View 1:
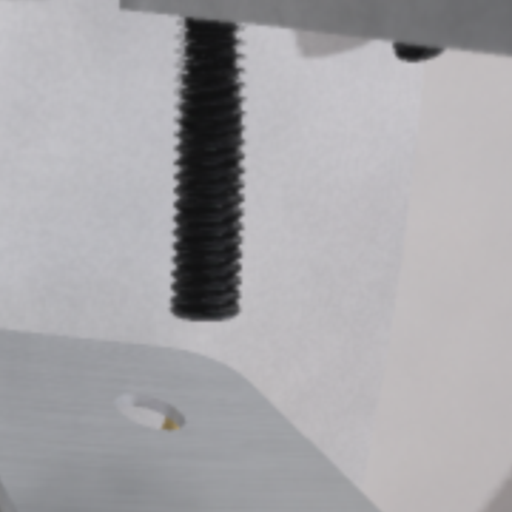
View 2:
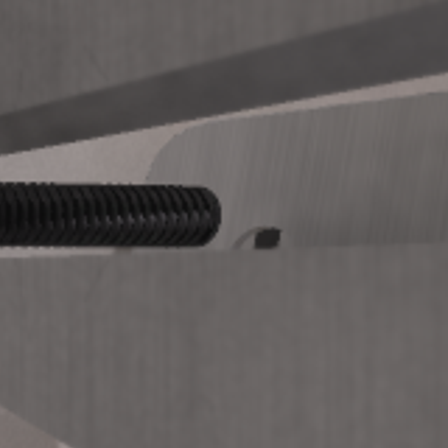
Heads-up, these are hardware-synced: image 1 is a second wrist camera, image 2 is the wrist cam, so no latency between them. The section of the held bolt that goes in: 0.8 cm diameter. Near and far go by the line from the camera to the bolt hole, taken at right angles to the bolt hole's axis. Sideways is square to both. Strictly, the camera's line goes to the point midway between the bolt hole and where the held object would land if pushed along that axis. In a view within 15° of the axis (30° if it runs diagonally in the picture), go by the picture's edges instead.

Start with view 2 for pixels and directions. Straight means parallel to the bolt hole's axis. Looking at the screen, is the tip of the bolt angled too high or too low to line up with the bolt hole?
Too high
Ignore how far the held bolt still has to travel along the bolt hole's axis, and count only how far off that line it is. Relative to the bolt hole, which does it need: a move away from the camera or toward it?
toward
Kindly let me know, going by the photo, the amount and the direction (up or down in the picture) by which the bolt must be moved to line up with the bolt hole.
Down, 2.2 mm
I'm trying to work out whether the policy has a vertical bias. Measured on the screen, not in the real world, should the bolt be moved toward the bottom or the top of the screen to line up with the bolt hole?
Bottom
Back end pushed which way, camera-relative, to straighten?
Toward the camera.
